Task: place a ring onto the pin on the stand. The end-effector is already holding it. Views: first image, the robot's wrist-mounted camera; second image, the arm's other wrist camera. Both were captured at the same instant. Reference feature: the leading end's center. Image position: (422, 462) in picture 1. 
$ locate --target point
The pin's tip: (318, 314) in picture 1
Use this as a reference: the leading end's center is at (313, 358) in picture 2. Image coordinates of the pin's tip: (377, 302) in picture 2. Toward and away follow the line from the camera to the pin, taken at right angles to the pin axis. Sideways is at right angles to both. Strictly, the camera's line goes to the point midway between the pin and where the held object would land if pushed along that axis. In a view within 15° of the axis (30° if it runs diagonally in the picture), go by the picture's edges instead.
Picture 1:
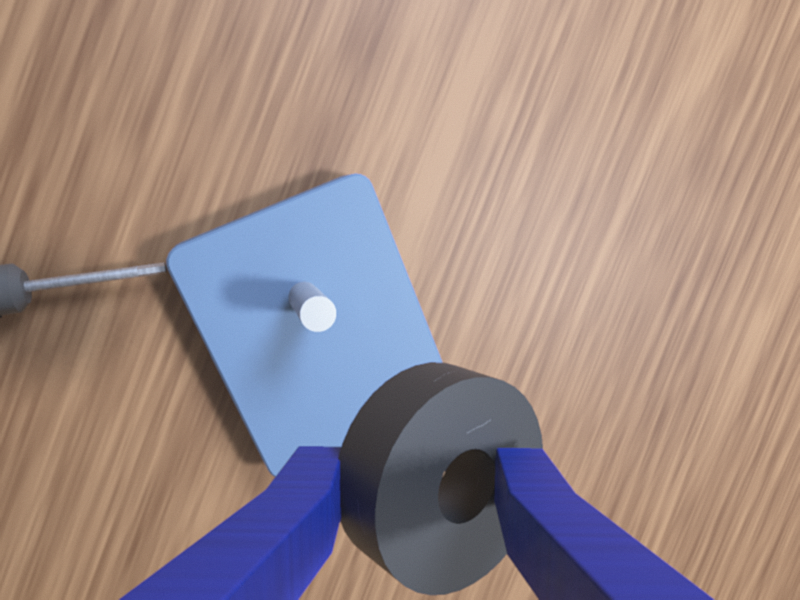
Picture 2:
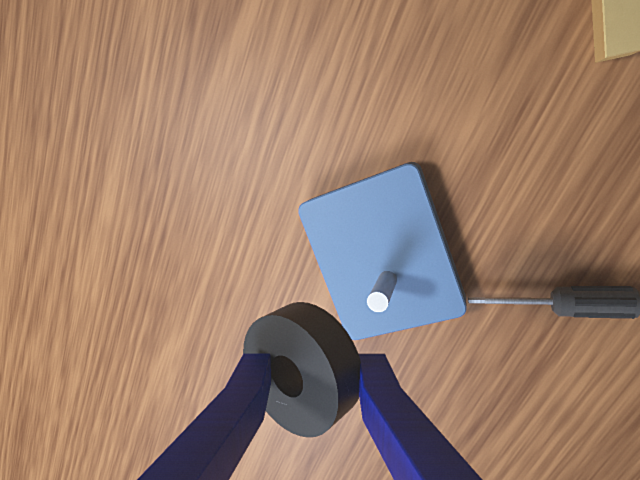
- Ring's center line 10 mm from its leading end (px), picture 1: (453, 478)
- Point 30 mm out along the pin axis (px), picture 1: (333, 332)
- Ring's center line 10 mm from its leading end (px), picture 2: (294, 371)
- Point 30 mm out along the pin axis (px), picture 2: (367, 325)
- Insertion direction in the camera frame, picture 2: [0.30, -0.24, 0.92]
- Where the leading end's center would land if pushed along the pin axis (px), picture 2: (364, 275)
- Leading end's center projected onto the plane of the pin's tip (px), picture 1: (342, 357)
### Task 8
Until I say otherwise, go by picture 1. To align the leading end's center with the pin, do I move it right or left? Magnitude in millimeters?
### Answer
8 mm left
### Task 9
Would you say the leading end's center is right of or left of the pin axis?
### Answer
Right
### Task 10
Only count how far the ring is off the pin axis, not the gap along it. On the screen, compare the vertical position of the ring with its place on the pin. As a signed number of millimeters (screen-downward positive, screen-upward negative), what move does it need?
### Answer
-15 mm
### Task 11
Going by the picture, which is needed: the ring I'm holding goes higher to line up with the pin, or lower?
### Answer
higher
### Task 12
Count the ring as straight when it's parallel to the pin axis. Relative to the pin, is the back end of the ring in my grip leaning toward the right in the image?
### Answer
Yes
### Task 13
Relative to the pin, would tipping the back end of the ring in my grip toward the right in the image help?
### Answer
No
